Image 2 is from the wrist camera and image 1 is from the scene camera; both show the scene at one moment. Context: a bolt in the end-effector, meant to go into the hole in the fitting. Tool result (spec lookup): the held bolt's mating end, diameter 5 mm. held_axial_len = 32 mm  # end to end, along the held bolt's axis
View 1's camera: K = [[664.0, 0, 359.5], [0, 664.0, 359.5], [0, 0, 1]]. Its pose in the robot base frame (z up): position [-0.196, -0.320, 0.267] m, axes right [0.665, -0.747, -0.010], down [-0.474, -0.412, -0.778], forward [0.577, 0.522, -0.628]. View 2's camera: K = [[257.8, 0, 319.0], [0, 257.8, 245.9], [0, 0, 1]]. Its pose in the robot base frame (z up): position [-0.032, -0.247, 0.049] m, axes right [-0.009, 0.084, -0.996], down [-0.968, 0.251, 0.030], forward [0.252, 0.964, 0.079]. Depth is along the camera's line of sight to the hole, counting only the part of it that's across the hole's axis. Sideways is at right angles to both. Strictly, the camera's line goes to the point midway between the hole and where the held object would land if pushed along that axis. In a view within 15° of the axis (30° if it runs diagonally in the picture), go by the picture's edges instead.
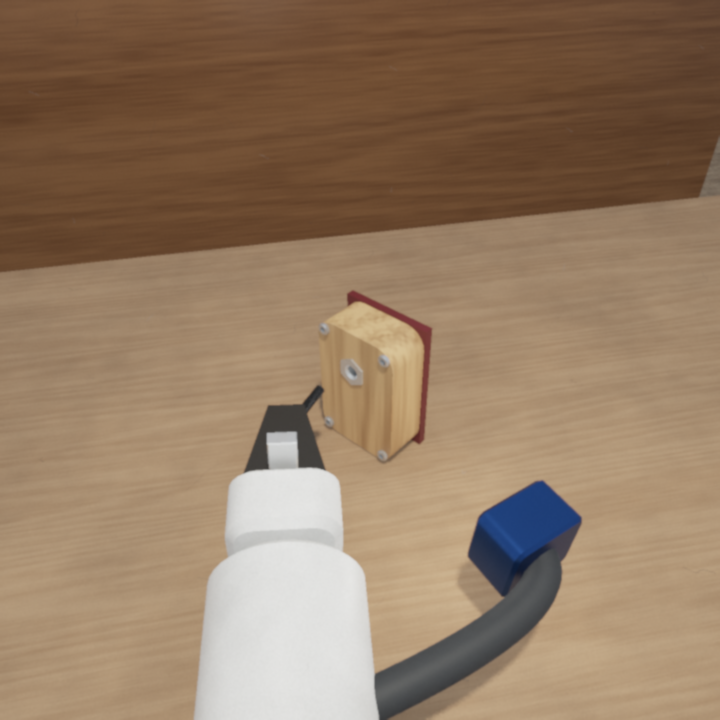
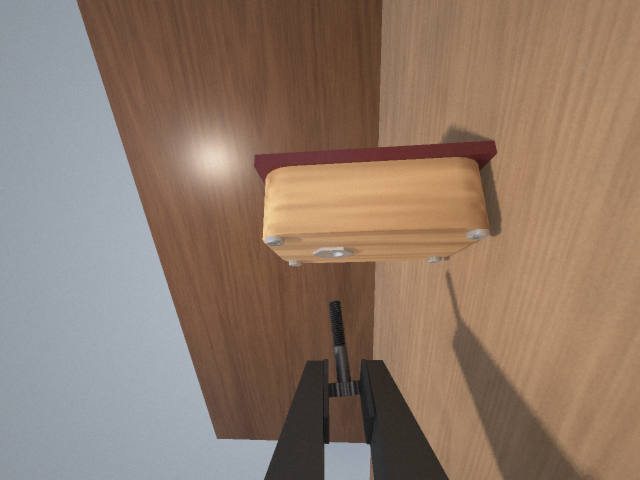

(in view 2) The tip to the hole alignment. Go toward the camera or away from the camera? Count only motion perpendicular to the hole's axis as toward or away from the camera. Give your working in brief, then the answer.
View 2: tip at x=334, y=302, hole at x=333, y=254
View 1: tip at x=320, y=388, hole at x=350, y=372
Let g be the gap along the axis, d the offset away from view 2's camera, and s the offset to the right in view 2
s ≈ 0.2 mm
In view 2 it looks 19.0 mm out along the axis: 0.98 g + 0.22 d = 19.0
In view 1 it looks -2.4 mm across the axis (down is positive): -0.79 d + 0.61 s = -2.4
Solving: g = 18.7 mm, d = 3.2 mm
So: toward

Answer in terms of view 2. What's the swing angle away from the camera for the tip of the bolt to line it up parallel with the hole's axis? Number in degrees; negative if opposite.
-12

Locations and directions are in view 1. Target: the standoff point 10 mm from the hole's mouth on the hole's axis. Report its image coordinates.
x=337, y=382

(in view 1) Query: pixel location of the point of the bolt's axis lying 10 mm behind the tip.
x=309, y=402

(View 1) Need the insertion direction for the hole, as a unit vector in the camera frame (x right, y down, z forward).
[0.67, -0.47, 0.58]

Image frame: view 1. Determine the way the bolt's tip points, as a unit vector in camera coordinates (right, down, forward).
[0.49, -0.63, 0.60]

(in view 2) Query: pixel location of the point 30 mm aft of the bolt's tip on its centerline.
x=345, y=387

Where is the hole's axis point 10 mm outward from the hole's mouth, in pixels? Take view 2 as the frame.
x=333, y=279

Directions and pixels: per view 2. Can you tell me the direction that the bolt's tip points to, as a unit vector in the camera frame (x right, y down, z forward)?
[-0.10, -0.89, 0.45]

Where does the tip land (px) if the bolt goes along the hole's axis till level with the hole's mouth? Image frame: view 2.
x=333, y=256

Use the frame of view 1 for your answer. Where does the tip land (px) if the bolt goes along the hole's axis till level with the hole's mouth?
x=346, y=370

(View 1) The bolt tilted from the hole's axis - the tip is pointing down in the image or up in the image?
up

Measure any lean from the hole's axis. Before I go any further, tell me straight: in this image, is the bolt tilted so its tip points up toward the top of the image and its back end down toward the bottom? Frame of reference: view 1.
Yes
